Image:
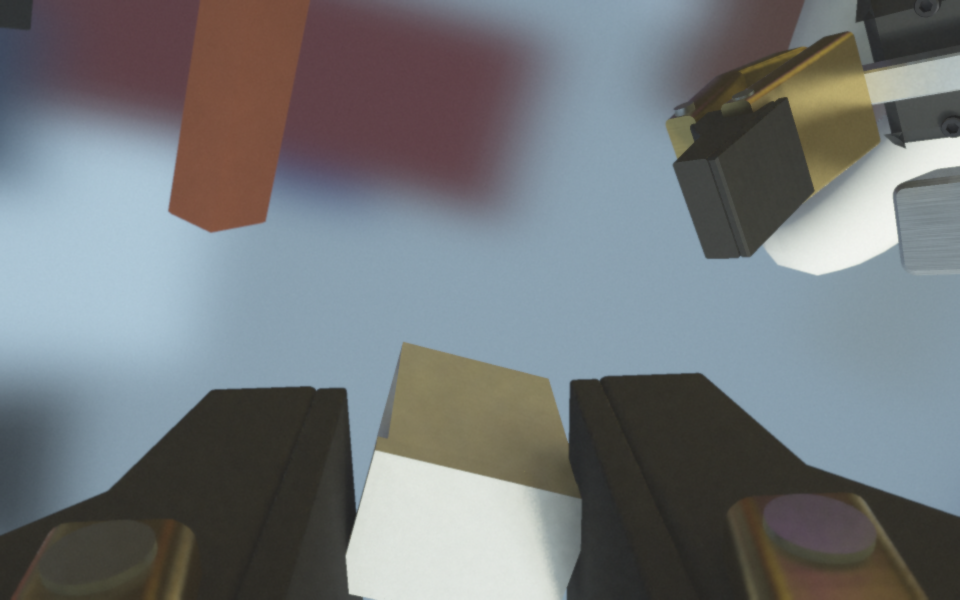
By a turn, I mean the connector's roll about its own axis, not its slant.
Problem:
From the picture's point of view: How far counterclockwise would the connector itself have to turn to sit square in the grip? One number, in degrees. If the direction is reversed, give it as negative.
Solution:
17
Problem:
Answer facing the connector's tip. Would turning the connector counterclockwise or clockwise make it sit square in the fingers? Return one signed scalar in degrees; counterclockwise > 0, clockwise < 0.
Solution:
-17
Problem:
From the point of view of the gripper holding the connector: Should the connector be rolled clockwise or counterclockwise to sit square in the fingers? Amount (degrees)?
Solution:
Counterclockwise, 17°
